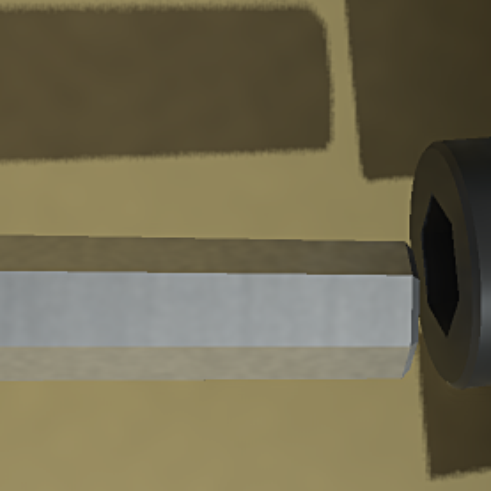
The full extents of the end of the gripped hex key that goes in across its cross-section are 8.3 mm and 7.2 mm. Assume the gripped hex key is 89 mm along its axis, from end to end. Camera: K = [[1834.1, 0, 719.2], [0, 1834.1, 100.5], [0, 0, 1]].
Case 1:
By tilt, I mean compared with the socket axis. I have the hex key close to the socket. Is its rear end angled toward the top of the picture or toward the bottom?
Top

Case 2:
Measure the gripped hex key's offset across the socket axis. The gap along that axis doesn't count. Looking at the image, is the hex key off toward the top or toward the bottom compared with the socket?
It's off toward the bottom of the image.

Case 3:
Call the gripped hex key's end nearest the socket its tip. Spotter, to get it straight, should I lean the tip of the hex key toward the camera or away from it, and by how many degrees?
Away from the camera, 6°

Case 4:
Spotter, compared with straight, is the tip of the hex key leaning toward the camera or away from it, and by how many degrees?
Toward the camera, 6°
